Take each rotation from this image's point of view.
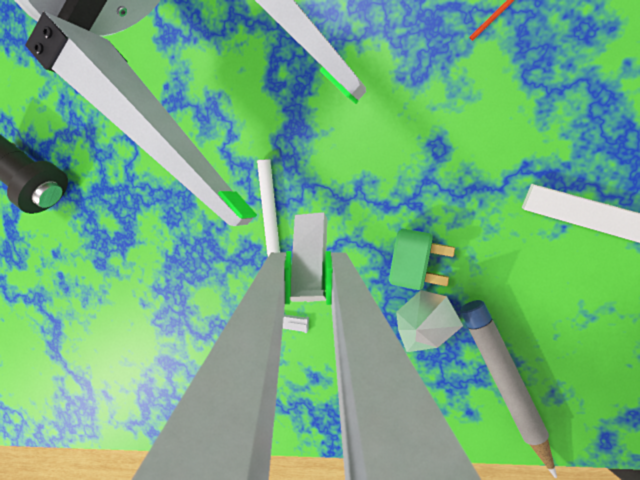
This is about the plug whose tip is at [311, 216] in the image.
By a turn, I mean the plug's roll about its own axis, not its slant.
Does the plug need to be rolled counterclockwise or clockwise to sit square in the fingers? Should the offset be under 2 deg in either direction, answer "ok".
clockwise
